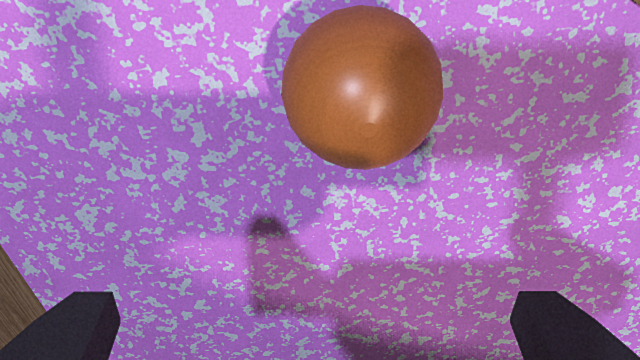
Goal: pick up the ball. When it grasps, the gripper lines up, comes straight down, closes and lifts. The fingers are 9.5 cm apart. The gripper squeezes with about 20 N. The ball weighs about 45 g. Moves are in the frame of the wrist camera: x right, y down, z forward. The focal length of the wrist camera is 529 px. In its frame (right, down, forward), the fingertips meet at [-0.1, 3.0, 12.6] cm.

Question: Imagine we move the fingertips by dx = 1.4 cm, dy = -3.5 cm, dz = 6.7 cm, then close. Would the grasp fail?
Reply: Yes

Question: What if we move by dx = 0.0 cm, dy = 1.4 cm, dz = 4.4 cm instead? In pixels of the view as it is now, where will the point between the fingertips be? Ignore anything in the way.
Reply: [318, 315]

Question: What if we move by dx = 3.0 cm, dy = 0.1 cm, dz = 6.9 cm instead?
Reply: [398, 263]

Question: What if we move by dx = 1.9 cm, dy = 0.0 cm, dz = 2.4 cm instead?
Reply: [385, 284]

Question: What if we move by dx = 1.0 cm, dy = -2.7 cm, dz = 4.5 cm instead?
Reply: [349, 188]

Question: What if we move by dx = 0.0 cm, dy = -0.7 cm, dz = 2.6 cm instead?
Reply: [318, 259]

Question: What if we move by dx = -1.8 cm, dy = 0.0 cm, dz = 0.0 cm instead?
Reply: [243, 304]
